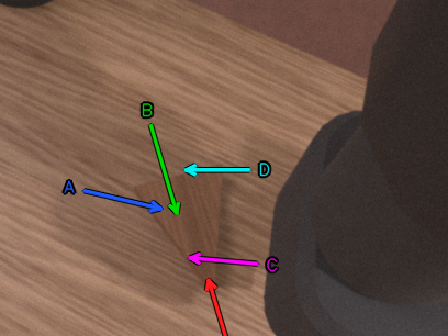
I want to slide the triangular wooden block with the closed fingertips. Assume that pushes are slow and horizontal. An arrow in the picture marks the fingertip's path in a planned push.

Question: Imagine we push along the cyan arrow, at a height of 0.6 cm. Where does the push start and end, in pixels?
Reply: From (249, 170) to (186, 170)

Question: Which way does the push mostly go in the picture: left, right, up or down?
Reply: left

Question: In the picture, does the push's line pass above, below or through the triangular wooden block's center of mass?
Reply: Above it

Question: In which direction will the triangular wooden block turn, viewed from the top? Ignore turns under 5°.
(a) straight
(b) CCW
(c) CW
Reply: b
